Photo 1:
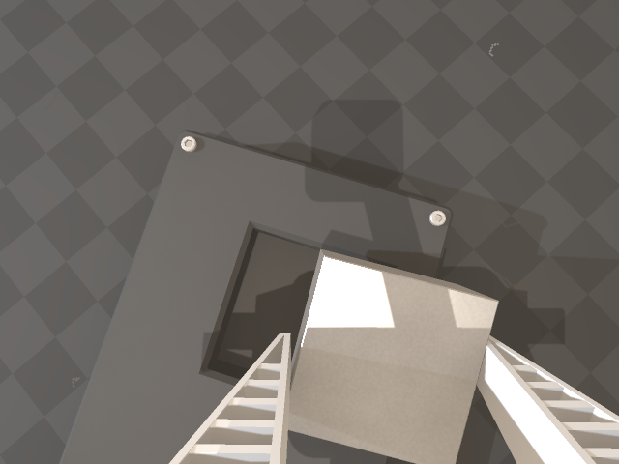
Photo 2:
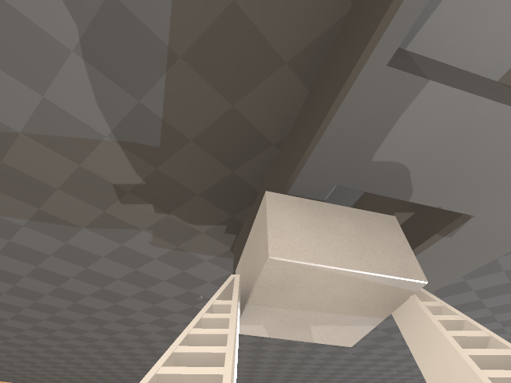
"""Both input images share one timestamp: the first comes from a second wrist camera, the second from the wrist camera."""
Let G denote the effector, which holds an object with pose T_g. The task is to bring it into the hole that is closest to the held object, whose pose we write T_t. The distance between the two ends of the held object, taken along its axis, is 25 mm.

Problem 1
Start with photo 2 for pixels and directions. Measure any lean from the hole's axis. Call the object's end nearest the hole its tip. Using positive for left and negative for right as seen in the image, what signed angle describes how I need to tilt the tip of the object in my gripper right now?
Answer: -2°
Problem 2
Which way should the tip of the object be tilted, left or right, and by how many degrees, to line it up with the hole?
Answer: Right, 2 degrees
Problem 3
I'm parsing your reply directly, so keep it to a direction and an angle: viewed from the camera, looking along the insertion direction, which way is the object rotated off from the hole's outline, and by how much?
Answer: counterclockwise 3°
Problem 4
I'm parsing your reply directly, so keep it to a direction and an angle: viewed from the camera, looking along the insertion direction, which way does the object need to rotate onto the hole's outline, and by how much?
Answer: clockwise 3°
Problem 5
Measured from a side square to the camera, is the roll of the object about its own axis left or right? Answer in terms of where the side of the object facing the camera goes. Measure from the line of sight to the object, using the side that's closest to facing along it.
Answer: Right
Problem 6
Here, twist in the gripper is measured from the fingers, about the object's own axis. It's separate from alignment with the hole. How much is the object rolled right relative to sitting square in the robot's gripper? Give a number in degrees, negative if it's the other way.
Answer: +14
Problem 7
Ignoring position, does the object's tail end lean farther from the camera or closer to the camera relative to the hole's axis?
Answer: Closer
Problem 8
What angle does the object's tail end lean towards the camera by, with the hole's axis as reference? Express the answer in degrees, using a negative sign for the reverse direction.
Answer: +7
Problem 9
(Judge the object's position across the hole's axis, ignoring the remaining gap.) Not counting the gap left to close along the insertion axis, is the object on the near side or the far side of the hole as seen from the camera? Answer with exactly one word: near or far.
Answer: near
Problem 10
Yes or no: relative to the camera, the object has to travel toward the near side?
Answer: No
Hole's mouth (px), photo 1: (300, 319)
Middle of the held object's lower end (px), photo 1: (370, 334)
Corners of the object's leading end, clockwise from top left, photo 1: (320, 248), (456, 284), (421, 419), (285, 383)
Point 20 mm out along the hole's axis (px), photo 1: (298, 328)
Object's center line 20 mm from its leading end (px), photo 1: (384, 357)
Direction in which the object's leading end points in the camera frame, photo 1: [0.01, -0.01, 1.00]
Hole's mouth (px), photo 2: (363, 242)
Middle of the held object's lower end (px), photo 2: (307, 245)
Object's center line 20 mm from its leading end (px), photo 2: (315, 296)
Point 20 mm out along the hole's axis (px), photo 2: (377, 293)
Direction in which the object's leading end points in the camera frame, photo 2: [0.01, -0.65, 0.76]
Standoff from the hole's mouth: 3.8 mm
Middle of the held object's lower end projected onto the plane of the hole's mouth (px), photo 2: (306, 236)
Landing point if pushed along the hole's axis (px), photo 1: (368, 332)
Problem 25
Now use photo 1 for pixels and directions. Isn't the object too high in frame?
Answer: No
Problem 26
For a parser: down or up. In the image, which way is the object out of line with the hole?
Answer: down
